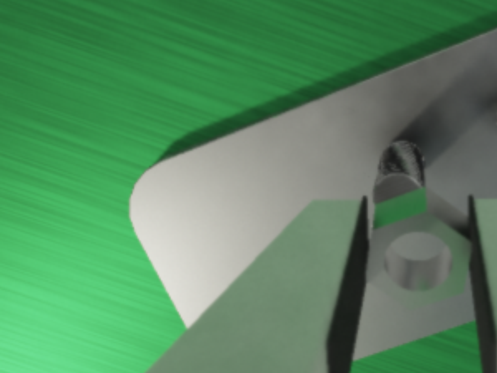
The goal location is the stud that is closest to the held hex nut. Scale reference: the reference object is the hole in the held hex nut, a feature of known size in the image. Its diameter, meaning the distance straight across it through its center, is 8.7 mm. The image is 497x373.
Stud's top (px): (398, 198)
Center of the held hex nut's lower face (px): (418, 233)
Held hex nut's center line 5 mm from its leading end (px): (418, 254)
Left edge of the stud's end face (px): (372, 196)
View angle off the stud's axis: 24°
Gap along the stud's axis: 7 mm
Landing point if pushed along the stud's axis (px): (418, 210)
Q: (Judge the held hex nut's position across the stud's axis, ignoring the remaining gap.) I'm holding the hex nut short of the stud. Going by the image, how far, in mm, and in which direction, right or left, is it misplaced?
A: 3 mm, right
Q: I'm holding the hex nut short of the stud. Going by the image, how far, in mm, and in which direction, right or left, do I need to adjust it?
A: 3 mm, left
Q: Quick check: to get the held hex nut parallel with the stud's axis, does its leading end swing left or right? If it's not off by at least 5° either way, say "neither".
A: neither
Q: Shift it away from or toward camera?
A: Toward
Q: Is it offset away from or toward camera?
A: Away
